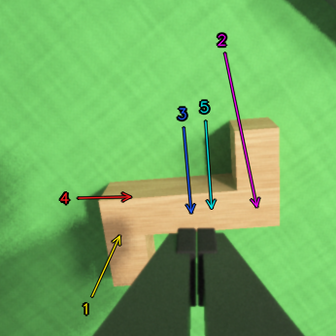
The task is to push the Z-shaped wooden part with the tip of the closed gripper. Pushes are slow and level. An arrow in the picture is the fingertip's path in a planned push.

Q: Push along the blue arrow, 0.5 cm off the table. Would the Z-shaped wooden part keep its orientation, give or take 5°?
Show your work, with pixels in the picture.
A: The push goes from (183, 127) to (191, 212).
In the picture, it goes mostly down.
The center of mass is at (190, 202). Projected to the push's height, it's at (190, 195).
The push's line passes through the center of mass.
Pushing down, through the center of mass, slides it with almost no turn.
Answer: Yes.
